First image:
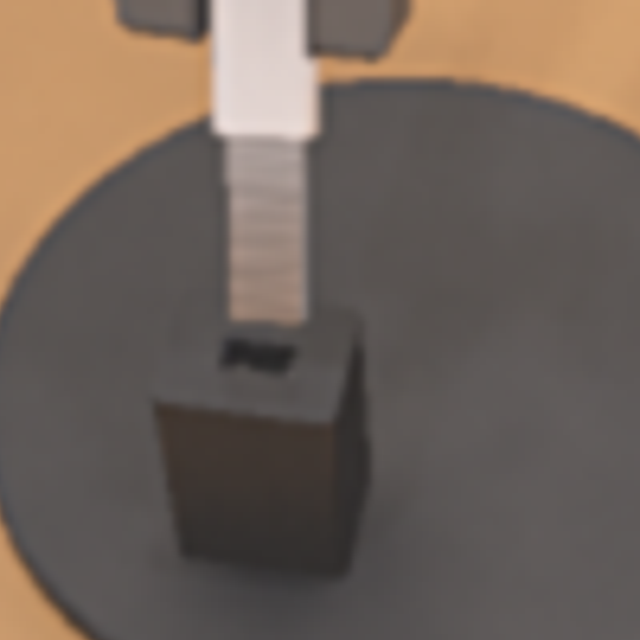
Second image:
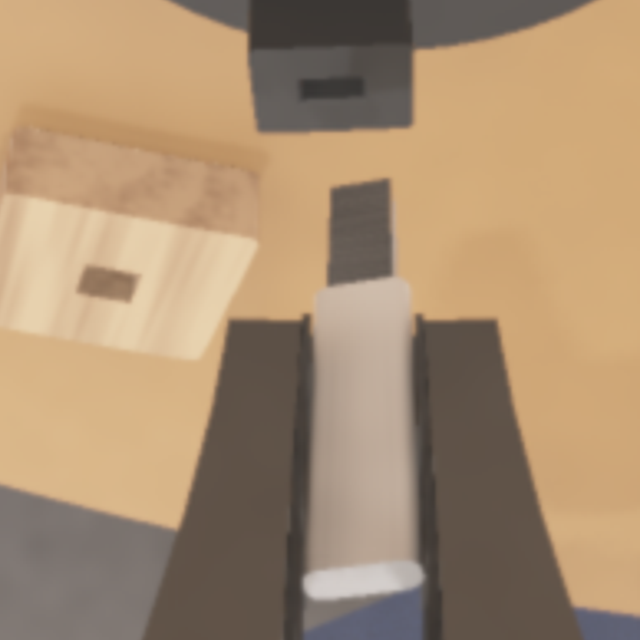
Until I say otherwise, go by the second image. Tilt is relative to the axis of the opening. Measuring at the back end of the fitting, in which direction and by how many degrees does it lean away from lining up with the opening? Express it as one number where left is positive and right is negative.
+1.5°
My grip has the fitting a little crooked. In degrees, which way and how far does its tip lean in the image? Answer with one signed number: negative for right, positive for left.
-1.5°
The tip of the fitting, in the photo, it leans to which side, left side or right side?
right
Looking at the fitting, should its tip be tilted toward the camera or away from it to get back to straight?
toward
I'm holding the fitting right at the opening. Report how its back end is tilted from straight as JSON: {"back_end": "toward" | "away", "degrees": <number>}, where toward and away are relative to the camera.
{"back_end": "toward", "degrees": 21.8}
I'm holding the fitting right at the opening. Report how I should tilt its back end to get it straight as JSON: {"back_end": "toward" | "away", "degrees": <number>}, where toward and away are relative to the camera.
{"back_end": "away", "degrees": 21.8}
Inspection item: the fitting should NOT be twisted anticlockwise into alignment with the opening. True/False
True
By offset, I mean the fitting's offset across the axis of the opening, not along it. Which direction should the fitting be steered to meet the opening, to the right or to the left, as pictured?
It should be steered to the left.
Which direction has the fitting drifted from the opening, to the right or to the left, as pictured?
It has drifted to the right.
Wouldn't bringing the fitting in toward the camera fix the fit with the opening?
Yes
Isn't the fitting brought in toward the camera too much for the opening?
No
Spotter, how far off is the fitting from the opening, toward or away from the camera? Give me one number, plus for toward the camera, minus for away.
-3.6 mm
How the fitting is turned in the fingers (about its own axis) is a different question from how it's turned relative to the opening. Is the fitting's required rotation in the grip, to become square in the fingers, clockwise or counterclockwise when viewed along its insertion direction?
Clockwise
